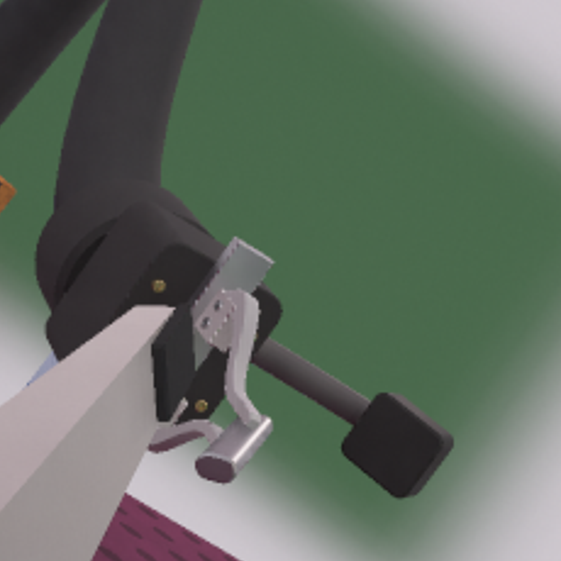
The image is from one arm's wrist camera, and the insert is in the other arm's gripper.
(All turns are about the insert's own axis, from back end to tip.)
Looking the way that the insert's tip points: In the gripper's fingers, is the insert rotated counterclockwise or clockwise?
clockwise
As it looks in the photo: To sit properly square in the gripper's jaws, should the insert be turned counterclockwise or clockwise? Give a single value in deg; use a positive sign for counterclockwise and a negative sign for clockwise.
-21
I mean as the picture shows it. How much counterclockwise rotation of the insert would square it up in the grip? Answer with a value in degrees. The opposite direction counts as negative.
-21
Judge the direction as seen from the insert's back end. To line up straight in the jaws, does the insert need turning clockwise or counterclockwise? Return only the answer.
counterclockwise
